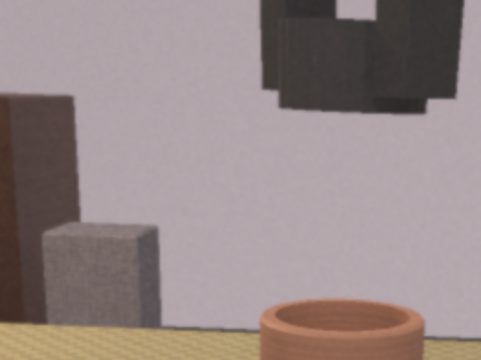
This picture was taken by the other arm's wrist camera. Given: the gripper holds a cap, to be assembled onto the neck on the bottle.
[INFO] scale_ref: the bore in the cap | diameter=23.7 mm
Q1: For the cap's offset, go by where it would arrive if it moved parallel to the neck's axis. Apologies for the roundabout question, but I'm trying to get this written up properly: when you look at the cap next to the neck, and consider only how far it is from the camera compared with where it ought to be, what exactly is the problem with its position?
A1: It's too far from the camera
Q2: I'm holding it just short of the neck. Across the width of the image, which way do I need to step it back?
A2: To the left.
